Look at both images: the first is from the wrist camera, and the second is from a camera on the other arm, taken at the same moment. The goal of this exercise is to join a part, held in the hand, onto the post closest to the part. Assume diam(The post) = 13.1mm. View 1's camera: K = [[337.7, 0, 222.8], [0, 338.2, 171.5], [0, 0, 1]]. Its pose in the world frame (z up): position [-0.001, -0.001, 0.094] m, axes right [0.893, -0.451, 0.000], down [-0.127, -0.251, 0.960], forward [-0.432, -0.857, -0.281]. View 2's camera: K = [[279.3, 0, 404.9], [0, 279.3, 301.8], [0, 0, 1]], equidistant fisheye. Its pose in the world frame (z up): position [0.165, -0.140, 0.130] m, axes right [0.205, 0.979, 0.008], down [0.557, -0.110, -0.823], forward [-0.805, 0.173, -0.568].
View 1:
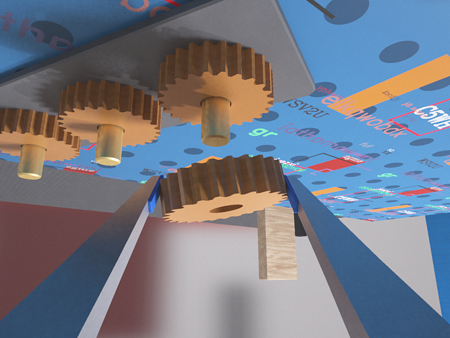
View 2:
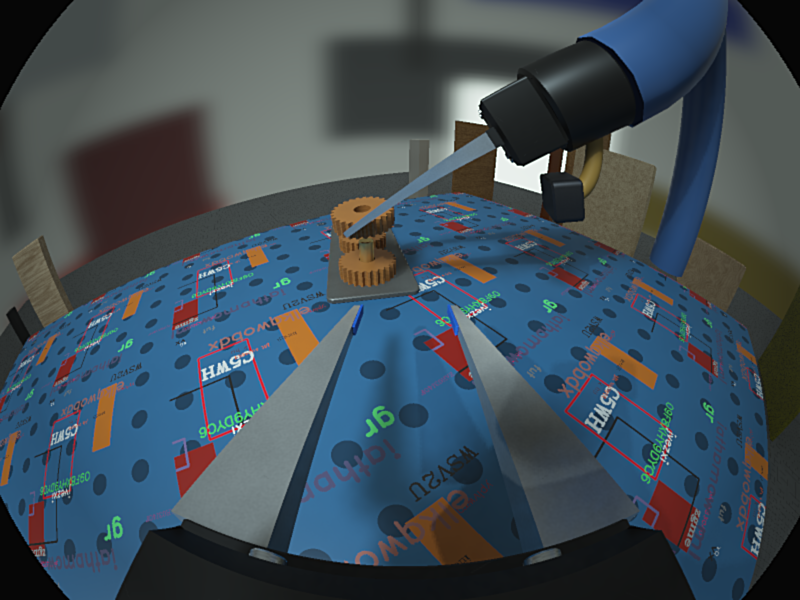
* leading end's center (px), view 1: (220, 177)
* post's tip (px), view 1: (215, 142)
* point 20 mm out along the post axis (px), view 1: (215, 185)
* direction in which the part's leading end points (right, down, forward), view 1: [-0.17, -0.94, 0.28]
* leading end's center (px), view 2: (364, 223)
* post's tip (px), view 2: (365, 239)
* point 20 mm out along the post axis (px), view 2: (364, 218)
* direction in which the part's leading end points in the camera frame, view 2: [0.04, 0.72, 0.70]
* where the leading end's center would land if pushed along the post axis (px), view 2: (365, 240)
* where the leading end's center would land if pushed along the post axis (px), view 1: (220, 142)

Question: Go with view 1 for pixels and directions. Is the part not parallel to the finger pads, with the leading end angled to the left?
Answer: yes

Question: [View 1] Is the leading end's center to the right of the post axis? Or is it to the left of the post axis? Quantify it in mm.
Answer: right, 2.2 mm

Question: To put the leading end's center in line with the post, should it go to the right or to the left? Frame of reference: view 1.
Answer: left

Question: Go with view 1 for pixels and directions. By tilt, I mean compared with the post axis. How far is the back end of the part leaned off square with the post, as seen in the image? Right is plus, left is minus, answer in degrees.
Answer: 10°

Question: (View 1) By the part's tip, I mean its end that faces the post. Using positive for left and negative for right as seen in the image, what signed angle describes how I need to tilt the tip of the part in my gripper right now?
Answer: -10°

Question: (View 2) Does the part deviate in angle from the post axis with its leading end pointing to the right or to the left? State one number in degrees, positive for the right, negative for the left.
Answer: 4

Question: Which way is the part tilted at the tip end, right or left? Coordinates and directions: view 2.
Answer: Right
